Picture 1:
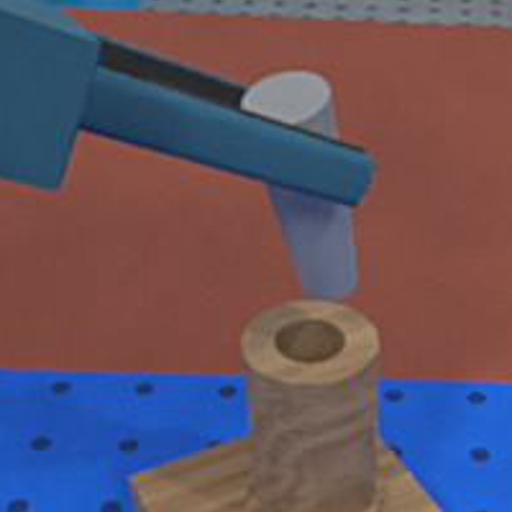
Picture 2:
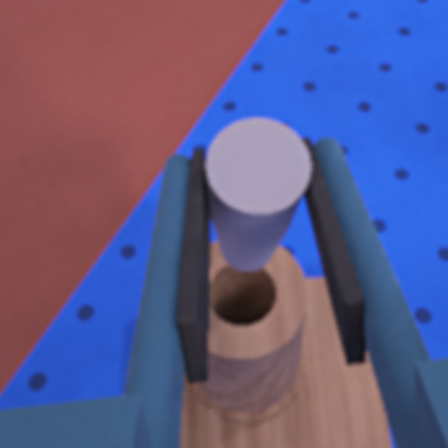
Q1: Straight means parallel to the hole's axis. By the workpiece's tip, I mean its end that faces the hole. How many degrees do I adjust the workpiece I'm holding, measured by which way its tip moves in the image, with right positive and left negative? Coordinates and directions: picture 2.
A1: 3°
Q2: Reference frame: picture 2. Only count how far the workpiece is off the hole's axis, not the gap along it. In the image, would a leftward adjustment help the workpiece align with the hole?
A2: Yes
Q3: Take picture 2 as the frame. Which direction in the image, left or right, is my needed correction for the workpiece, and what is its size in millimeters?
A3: Left, 1.6 mm
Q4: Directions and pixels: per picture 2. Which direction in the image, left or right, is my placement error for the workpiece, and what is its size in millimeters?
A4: Right, 1.6 mm
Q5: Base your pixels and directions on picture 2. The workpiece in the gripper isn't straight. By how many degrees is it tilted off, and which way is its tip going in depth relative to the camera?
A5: 12°, tip away from the camera
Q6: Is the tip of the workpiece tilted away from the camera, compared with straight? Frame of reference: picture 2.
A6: Yes
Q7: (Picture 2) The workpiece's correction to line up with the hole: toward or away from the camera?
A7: Toward
